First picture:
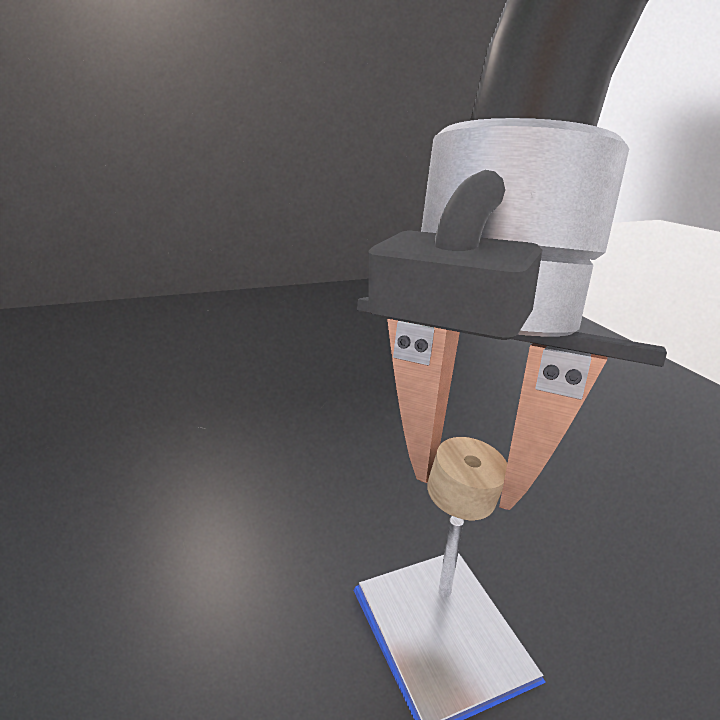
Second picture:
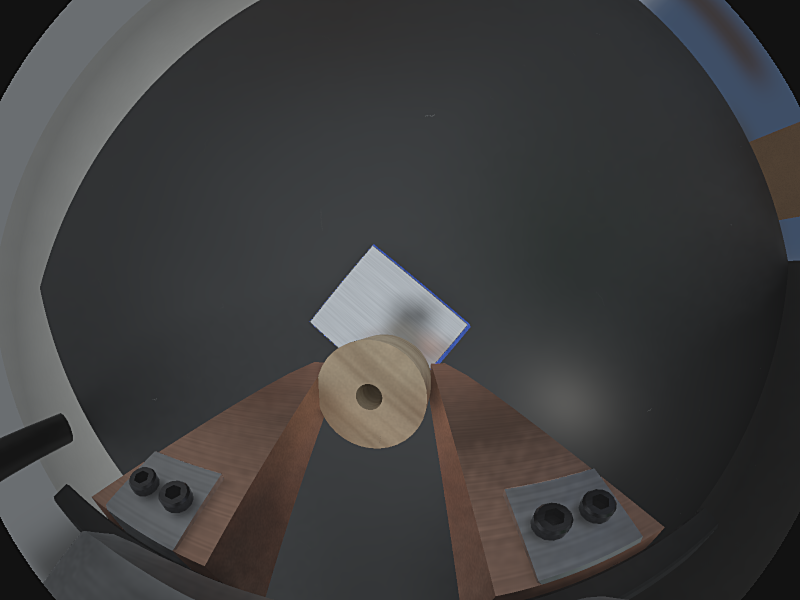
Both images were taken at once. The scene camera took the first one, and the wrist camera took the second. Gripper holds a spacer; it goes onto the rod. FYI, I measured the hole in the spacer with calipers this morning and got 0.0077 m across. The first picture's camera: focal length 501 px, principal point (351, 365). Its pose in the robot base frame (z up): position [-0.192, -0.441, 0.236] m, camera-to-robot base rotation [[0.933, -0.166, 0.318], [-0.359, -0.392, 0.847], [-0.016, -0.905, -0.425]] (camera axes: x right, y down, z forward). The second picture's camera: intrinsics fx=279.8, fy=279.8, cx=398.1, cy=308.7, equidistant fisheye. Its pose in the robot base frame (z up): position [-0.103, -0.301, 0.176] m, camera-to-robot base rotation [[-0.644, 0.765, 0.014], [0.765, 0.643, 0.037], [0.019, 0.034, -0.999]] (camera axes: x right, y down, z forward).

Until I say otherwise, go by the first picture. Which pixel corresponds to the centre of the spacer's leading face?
(461, 492)
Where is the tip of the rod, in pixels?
(456, 519)
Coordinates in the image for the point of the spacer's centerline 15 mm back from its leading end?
(469, 469)
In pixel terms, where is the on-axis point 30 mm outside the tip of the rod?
(464, 472)
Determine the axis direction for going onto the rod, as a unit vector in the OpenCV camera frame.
[-0.02, 0.87, 0.50]
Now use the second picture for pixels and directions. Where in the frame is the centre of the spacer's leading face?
(385, 380)
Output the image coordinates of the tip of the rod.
(389, 371)
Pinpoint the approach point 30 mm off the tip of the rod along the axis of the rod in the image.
(381, 390)
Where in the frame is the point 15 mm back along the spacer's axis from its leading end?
(373, 392)
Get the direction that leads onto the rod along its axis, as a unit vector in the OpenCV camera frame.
[0.05, 0.02, 1.00]
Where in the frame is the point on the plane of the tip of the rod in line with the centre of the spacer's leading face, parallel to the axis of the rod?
(389, 370)
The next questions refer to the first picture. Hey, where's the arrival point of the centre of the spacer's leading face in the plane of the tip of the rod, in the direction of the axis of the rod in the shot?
(456, 520)
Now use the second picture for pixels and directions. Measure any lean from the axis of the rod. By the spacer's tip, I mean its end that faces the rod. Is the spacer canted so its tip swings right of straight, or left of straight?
Right
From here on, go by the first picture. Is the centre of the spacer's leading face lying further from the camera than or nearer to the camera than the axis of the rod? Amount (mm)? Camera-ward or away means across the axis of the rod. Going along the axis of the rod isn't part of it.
0.3 mm nearer
